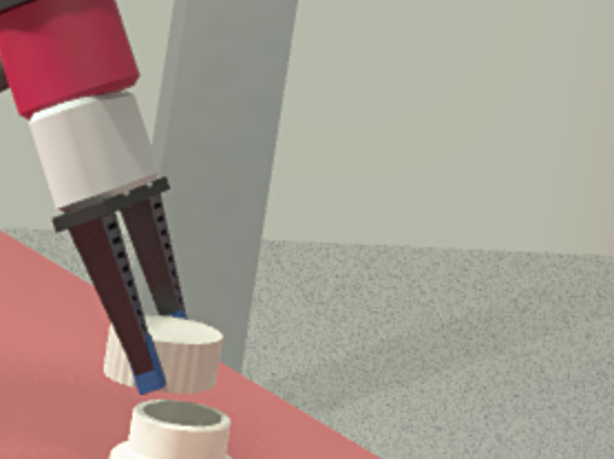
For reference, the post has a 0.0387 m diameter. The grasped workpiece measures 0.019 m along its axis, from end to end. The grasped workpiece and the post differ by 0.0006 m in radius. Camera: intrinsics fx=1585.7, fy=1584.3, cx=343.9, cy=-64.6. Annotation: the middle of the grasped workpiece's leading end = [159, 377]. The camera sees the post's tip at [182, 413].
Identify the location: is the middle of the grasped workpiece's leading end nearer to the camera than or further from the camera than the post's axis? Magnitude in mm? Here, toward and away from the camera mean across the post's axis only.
Can't tell exactly from this view: somewhere between 4.0 mm further and 17.0 mm further. A closer look or another angle would help.
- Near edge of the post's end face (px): [181, 427]
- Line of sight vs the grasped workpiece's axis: 75 degrees
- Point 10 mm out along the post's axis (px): [186, 388]
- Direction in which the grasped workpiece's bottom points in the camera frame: [-0.15, 0.99, -0.03]
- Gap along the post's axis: 11.0 mm
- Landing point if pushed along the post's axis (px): [155, 404]
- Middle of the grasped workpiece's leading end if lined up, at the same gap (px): [186, 386]
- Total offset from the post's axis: 13.8 mm
